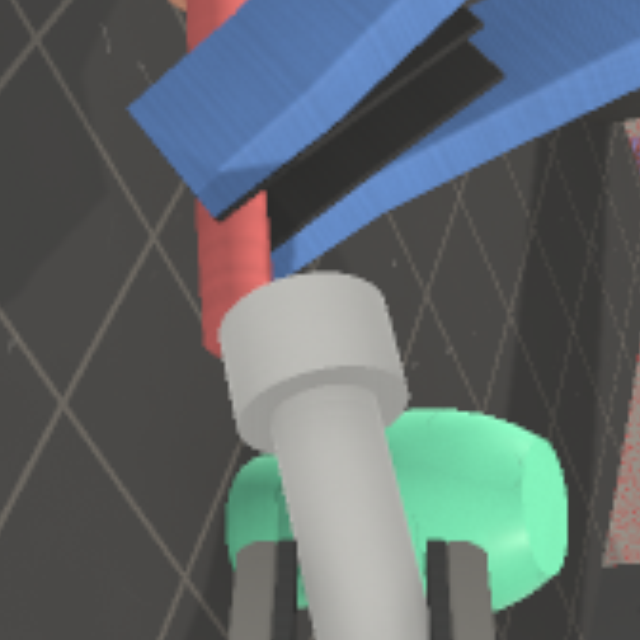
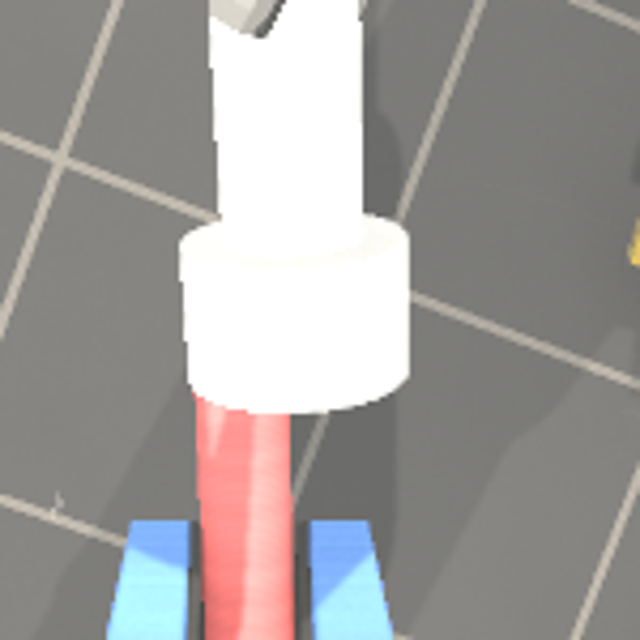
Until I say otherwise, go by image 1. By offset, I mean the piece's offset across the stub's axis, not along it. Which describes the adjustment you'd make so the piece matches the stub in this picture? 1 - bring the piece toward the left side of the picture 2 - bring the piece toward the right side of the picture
1

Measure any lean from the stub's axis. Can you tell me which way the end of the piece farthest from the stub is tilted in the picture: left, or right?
Right

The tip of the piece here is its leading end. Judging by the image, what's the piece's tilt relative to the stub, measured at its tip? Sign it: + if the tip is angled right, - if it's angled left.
-6°

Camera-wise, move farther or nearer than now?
Farther

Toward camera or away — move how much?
8.6 mm away from the camera.

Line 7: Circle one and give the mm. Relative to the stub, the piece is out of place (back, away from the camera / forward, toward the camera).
Forward, toward the camera, 8.6 mm
